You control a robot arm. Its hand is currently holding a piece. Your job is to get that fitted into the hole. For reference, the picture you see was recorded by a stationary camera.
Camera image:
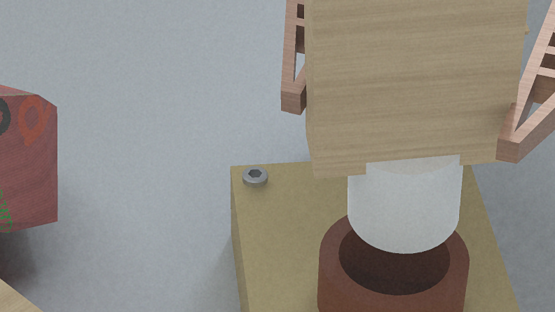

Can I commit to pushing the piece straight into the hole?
No. Shift the piece 1.0 mm left and 4.7 mm closer to the camera. Then slide it straight in.

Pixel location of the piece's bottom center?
(402, 216)

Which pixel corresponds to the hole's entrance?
(394, 255)

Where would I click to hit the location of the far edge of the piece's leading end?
(406, 181)

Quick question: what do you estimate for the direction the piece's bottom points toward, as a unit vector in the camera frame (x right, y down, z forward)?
[0.04, 0.75, 0.67]

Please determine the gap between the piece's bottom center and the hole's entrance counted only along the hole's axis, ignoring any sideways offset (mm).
7.1 mm

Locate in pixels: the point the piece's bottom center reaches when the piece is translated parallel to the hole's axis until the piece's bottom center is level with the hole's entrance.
(400, 240)
